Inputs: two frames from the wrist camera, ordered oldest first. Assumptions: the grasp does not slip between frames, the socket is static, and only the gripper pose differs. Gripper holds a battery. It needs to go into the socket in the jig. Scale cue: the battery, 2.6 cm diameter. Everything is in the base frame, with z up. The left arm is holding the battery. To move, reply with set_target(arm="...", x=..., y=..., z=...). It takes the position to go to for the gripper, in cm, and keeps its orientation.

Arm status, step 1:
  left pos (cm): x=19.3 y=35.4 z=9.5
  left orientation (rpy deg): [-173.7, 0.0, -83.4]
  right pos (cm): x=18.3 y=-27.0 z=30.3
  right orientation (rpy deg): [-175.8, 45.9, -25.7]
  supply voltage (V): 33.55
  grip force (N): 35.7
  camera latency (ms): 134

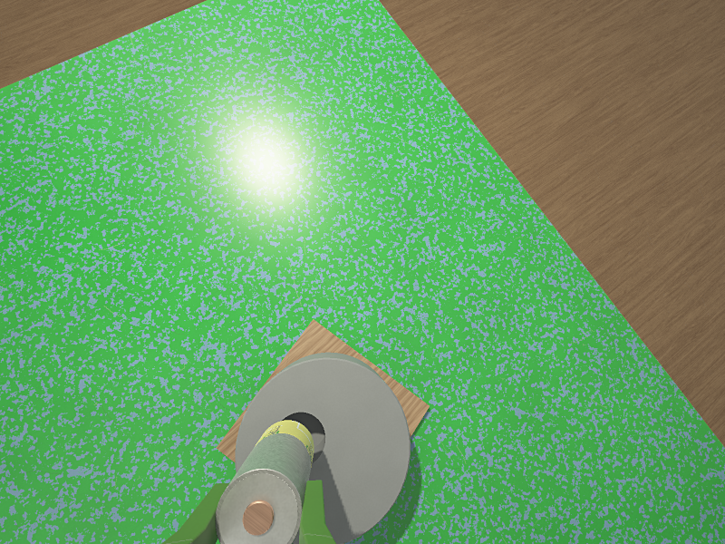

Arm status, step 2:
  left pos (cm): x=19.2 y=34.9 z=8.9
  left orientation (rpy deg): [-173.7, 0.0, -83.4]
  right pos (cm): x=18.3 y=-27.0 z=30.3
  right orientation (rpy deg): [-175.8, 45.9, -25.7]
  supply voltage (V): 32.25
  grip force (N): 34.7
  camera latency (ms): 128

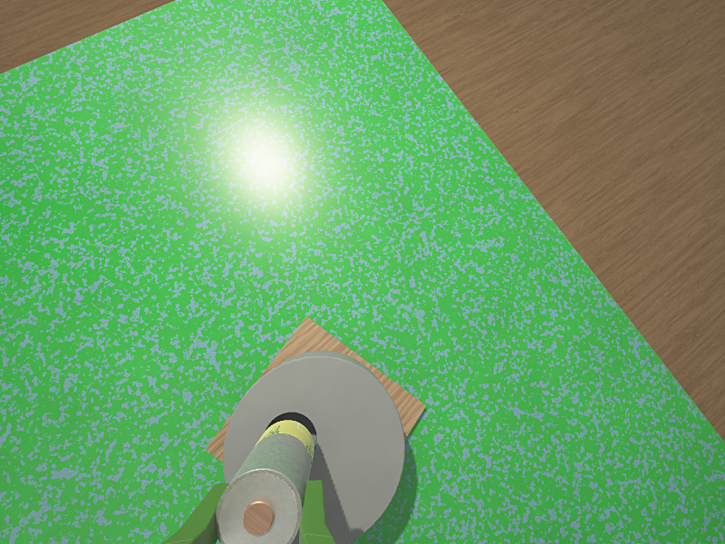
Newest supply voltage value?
32.25 V
